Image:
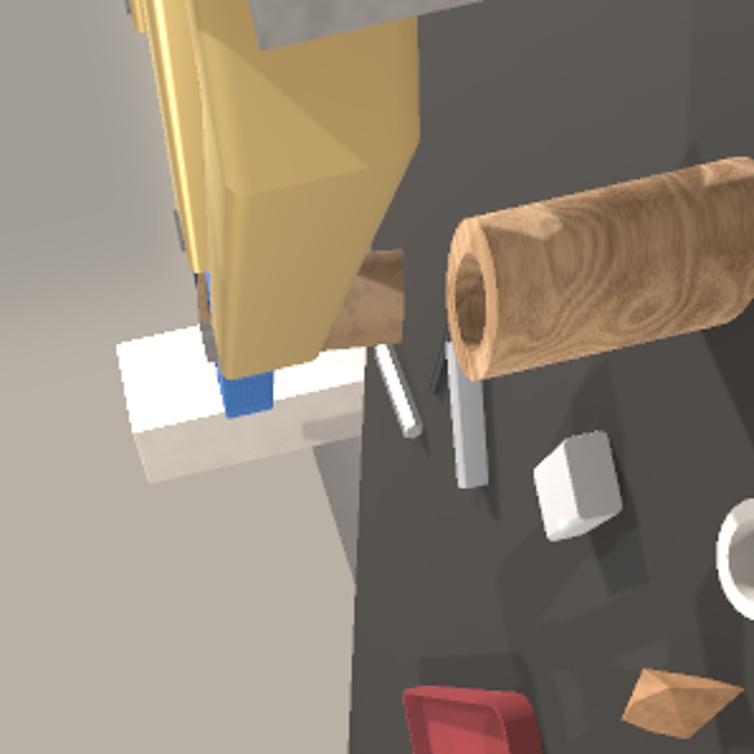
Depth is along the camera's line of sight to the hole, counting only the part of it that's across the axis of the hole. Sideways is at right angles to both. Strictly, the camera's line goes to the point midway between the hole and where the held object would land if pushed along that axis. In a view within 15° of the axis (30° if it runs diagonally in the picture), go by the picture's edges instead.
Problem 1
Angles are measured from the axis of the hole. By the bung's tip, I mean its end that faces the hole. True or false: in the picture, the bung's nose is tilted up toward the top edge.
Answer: False

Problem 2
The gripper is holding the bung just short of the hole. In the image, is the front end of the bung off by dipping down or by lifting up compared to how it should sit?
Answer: down

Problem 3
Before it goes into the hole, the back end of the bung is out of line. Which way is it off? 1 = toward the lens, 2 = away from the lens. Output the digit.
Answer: 2

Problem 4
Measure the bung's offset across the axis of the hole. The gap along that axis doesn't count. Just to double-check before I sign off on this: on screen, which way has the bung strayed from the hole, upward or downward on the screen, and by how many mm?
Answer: Upward, 3.6 mm

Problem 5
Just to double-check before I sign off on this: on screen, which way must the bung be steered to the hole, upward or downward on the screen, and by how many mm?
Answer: Downward, 3.6 mm

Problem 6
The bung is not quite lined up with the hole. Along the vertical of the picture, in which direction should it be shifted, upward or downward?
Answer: Downward
